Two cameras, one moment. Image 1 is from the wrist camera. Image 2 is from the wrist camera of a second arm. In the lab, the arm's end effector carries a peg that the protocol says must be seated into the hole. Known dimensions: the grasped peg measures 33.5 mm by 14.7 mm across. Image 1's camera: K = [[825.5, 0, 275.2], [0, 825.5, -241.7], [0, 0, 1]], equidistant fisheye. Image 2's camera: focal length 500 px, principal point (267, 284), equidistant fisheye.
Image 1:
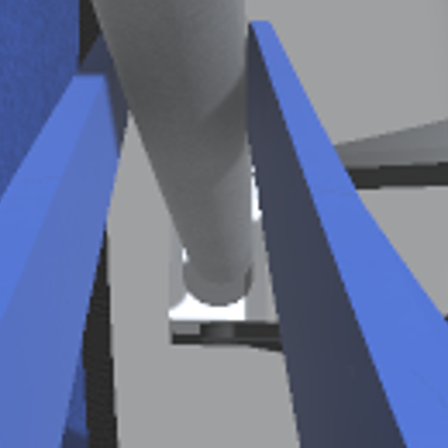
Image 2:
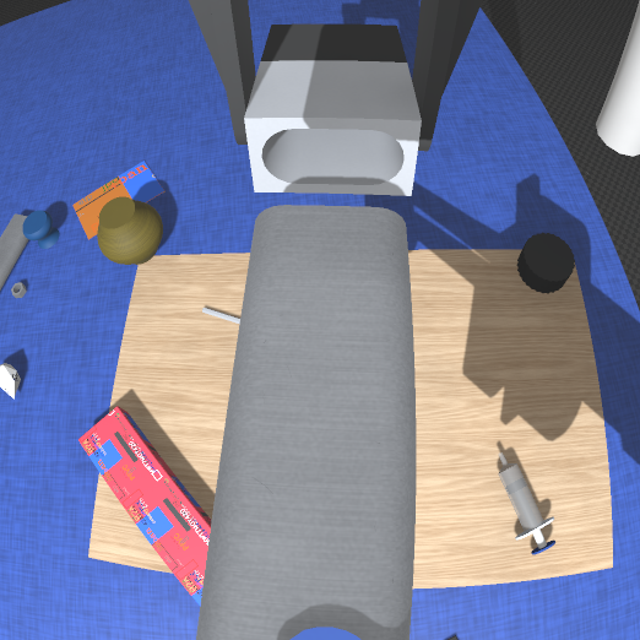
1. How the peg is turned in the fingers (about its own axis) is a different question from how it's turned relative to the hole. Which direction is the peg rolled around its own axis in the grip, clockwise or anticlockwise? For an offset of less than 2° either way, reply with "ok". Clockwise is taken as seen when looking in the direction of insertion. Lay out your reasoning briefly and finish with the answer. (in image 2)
Across its tip, its midline runs from (256, 226) to (405, 230)
Square in the fingers, that would run from (256, 226) to (405, 230)
So it's rolled about 0°
Answer: ok
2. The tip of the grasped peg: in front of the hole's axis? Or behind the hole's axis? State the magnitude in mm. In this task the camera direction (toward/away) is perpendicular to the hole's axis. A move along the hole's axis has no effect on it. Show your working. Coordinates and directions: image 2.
Image 2: tip at (330, 228), hole at (332, 157)
Image 1: tip at (220, 215), hole at (218, 240)
Let g be the gap along the axis, d the offset away from image 2's camera, and s the offset to the right in image 2
s ≈ 0.0 mm
In image 2 it looks 15.5 mm out along the axis: 0.6 g + 0.8 d = 15.5
In image 1 it looks -0.4 mm across the axis (right is positive): -0.99 d + 0.14 s = -0.4
Solving: g = 25.3 mm, d = 0.4 mm
Answer: Behind, 0.4 mm
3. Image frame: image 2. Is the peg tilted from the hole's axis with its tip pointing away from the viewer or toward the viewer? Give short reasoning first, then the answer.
If it were straight, the peg would be seen about 45° from end-on
It's seen about 50° from end-on
Its rear end leans 50 - 45 = 5° away from the viewer, so its tip points toward the viewer
Answer: Toward
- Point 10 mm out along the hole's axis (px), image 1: (219, 231)
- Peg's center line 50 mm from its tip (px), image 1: (207, 141)
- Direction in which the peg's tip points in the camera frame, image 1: [-0.01, 0.73, 0.68]
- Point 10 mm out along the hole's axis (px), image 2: (332, 182)
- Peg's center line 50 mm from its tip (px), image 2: (318, 456)
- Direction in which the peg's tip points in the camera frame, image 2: [0.10, -0.83, 0.54]
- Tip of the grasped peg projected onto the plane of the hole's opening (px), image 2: (332, 159)
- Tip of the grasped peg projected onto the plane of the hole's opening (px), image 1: (216, 240)
